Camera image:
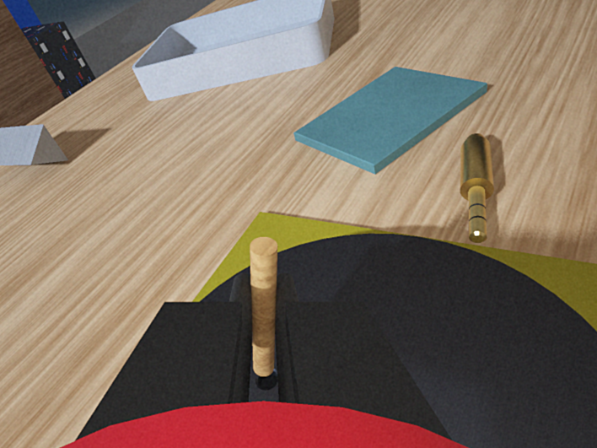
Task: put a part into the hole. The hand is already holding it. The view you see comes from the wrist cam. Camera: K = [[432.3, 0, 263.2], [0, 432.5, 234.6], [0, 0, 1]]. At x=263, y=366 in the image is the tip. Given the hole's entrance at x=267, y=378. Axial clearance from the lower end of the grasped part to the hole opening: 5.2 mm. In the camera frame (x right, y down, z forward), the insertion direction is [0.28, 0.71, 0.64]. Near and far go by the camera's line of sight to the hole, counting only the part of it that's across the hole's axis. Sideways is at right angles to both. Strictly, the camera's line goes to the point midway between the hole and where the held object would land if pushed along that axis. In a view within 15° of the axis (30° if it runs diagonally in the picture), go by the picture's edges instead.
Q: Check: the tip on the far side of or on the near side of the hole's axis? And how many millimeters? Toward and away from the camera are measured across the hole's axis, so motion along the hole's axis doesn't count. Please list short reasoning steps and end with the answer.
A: Tip at x=263, y=366, hole at x=267, y=378
Gap along the axis ≈ 5.2 mm
Pushed straight in, it lands at x=268, y=375
Its miss has a component of 2.2 px to the far side
Scale that way ≈ 2.75 px/mm
Offset = 2.2 / 2.75 = 0.8 mm
Answer: far side, 0.8 mm
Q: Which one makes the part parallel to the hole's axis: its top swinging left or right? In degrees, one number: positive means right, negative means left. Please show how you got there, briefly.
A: Tip at x=263, y=366
50 mm back along its center line: x=263, y=248
If it were straight, that would be at x=202, y=255
The difference has a component of 55.7 px right
At about 4.3 px/mm, that's 55.7 / 4.3 = 13.0 mm
Its top leans asin(13.0 / 50) = 15° that way, so its tip points left
Answer: -15
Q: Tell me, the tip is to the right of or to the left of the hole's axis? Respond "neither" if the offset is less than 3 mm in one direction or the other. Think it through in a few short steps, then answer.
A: Tip at x=263, y=366, hole at x=267, y=378
Gap along the axis ≈ 5.2 mm
Pushed straight in, it lands at x=268, y=375
Its miss has a component of 2.5 px right
Scale that way ≈ 3.22 px/mm
Offset = 2.5 / 3.22 = 0.8 mm
Answer: neither
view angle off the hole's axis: 34°
